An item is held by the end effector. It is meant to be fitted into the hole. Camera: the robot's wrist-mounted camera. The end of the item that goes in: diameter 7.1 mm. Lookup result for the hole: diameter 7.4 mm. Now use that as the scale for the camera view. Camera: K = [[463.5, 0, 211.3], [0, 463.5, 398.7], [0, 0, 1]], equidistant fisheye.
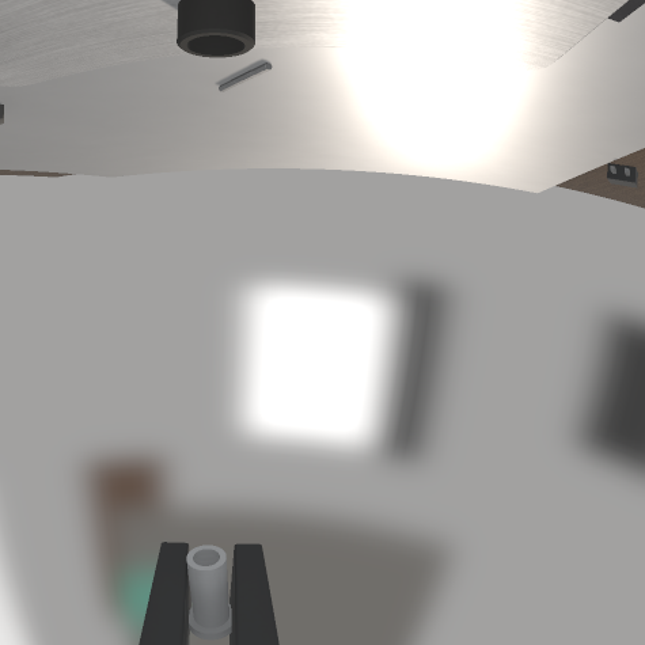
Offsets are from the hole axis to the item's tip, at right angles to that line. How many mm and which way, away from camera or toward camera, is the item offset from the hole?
3.3 mm away from the camera.
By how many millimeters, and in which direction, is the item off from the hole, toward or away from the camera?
3.3 mm away from the camera
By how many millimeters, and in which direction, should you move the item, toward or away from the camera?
3.3 mm toward the camera
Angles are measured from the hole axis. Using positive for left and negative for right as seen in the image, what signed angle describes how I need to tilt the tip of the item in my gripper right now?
-4°
